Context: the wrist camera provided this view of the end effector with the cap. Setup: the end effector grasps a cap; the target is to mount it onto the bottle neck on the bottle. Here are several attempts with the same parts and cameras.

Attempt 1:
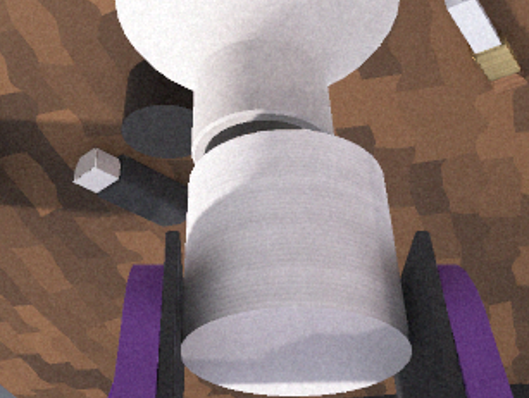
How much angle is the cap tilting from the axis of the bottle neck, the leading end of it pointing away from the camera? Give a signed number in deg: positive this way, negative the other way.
-0.5
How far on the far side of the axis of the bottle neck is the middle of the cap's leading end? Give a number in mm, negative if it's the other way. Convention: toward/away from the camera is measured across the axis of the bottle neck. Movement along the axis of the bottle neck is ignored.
0.2
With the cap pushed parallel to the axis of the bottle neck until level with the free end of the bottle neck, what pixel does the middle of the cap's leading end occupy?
(283, 156)

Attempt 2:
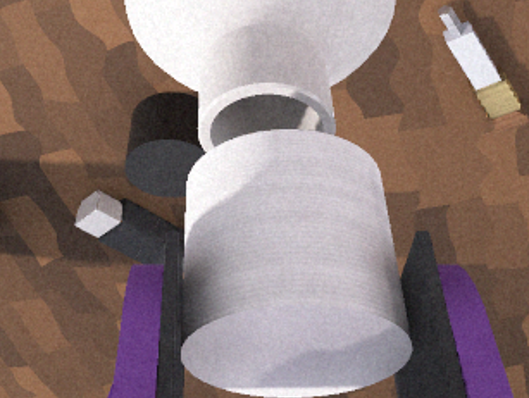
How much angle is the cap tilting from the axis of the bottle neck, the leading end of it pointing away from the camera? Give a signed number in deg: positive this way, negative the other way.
-5.4
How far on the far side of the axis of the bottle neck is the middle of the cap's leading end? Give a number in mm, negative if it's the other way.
-0.1
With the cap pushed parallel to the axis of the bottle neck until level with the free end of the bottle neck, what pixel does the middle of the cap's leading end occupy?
(279, 132)

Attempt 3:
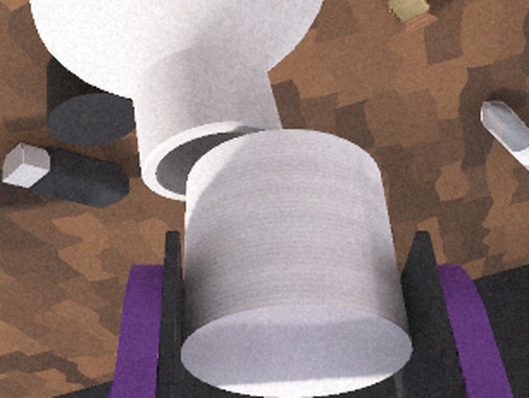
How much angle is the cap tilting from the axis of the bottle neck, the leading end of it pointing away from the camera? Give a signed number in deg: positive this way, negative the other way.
5.6
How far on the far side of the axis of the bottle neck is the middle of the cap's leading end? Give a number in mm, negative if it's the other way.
2.4
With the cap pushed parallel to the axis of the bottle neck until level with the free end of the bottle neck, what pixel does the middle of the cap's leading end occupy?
(277, 160)

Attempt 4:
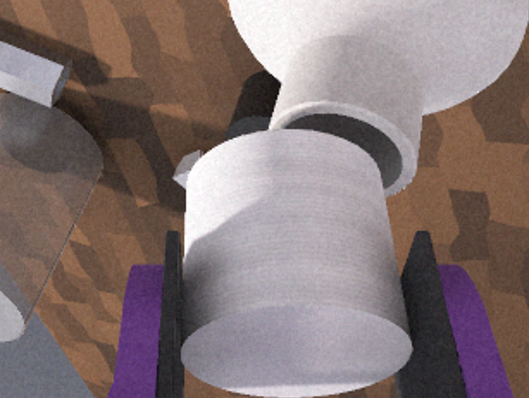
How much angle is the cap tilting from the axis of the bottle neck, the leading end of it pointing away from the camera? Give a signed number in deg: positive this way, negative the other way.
-1.7
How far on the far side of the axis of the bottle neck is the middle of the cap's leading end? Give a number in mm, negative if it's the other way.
4.3
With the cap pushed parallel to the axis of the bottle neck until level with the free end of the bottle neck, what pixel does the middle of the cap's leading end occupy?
(289, 162)

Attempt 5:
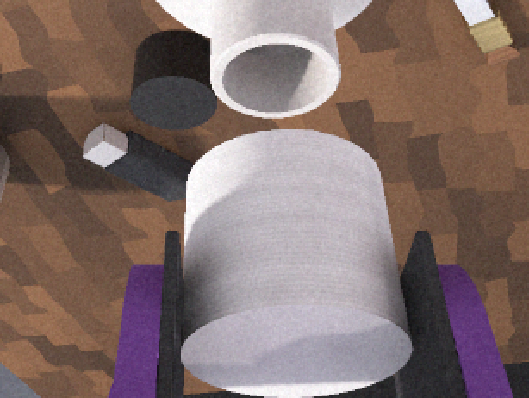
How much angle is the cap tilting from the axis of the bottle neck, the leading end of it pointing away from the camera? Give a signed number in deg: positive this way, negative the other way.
0.0
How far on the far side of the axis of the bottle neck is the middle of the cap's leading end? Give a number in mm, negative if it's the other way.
0.0
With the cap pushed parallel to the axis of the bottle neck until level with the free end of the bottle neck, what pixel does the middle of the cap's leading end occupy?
(275, 79)

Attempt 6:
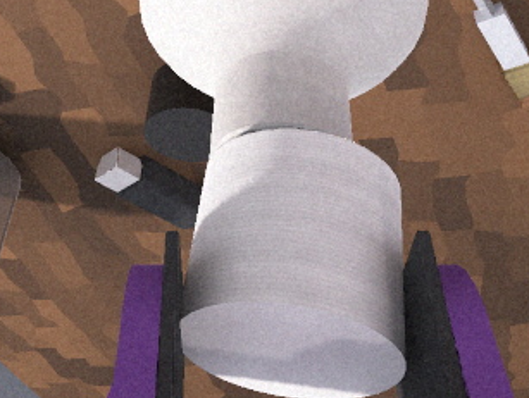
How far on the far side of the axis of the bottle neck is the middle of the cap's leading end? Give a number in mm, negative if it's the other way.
-0.5
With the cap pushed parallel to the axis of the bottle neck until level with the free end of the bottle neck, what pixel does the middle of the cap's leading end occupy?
(301, 166)

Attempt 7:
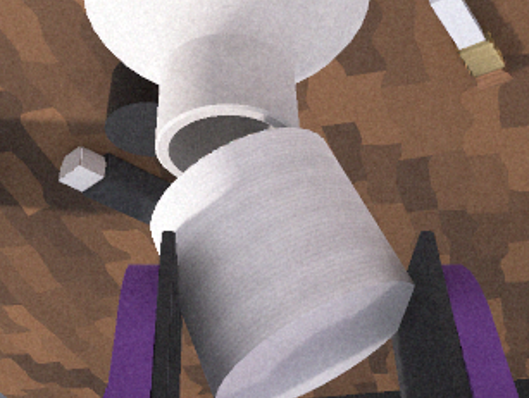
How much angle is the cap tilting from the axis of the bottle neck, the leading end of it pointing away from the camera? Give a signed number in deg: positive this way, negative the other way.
-0.9
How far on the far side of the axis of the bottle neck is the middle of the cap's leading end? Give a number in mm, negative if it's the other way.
1.6
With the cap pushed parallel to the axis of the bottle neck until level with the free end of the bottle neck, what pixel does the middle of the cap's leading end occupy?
(241, 158)

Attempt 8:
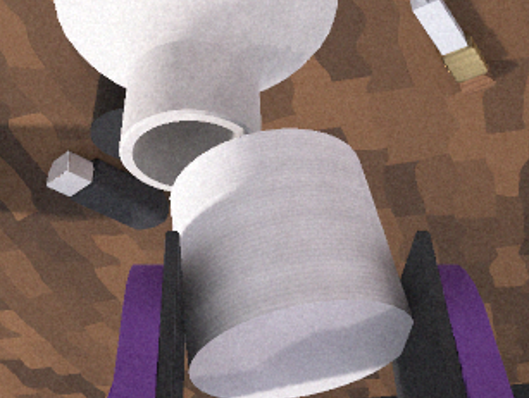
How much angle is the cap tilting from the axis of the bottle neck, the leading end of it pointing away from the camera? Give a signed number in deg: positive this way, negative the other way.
0.2
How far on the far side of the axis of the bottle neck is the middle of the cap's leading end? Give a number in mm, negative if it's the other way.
-0.1
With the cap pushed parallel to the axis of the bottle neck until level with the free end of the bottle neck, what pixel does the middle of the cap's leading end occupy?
(264, 155)
